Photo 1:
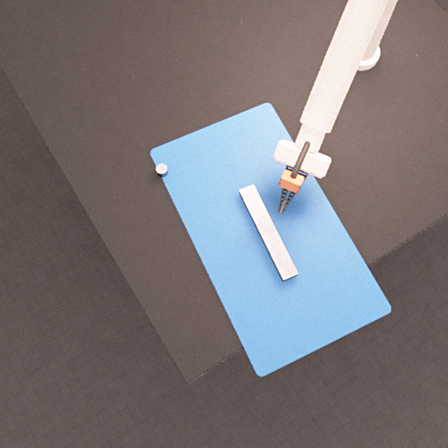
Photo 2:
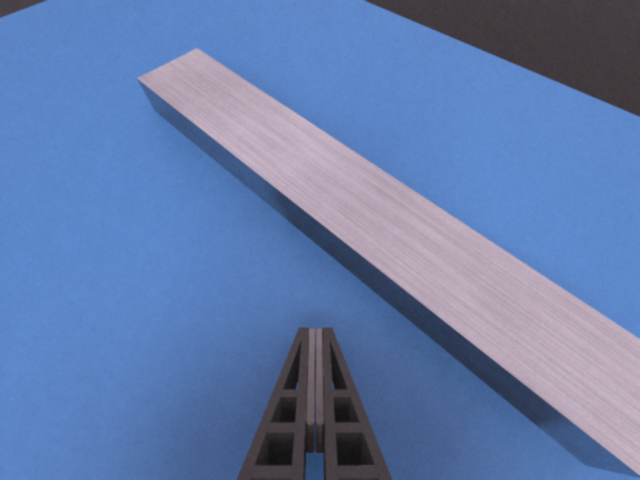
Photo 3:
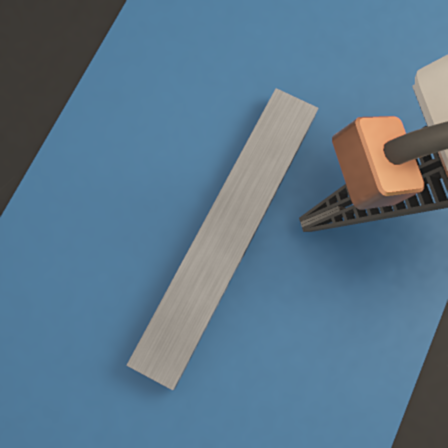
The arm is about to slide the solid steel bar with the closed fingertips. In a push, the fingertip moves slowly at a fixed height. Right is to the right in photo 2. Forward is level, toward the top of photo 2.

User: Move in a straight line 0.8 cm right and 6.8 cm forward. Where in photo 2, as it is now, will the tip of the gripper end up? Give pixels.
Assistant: [334, 176]

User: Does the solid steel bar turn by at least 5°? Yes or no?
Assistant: No

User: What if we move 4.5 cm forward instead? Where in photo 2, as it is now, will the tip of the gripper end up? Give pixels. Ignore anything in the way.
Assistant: [316, 223]

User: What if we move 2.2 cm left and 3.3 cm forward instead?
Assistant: [257, 248]

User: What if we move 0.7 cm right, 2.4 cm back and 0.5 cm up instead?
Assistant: [340, 430]
